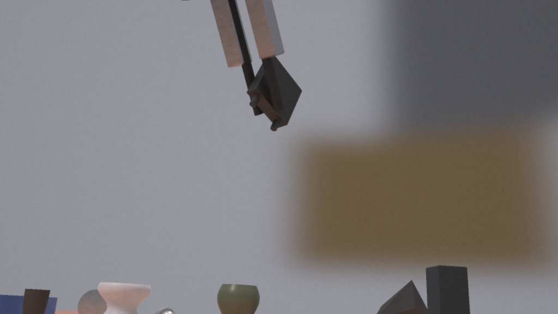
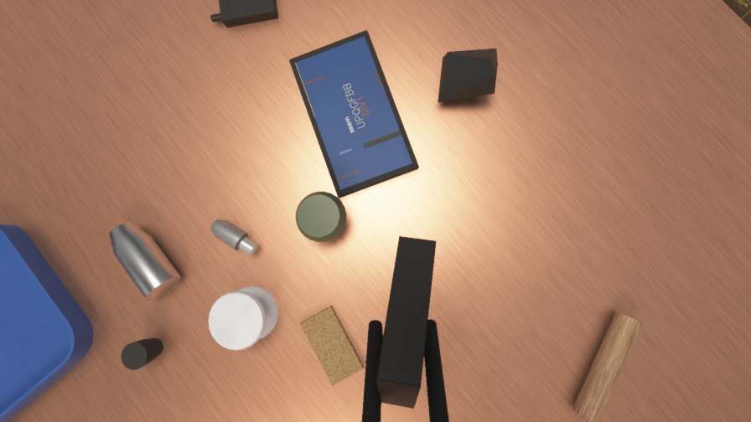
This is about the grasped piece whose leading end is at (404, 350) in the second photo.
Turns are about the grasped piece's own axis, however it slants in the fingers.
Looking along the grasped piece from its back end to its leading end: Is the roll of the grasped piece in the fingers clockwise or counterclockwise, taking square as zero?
clockwise
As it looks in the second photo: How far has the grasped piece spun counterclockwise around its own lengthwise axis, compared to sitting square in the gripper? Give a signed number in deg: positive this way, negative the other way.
-9
